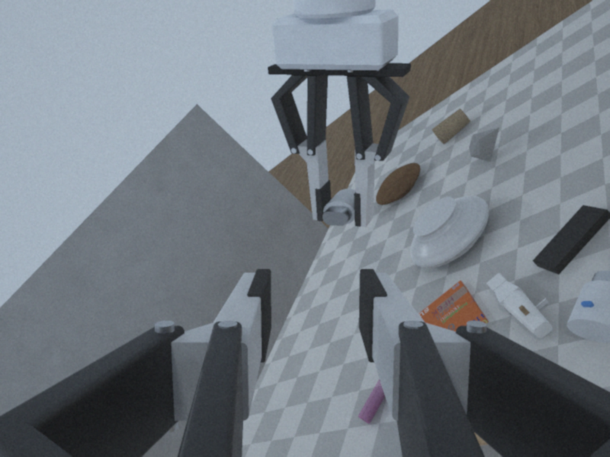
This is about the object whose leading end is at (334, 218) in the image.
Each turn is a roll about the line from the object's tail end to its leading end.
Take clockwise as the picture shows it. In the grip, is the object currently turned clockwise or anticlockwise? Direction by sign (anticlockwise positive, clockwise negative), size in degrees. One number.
5

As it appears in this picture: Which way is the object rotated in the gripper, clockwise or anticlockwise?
Anticlockwise

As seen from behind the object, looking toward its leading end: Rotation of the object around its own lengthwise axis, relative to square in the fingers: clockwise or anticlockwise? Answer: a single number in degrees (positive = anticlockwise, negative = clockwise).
-5

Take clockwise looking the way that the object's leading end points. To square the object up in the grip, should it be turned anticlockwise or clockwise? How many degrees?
5° anticlockwise

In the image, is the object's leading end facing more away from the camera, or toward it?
Toward
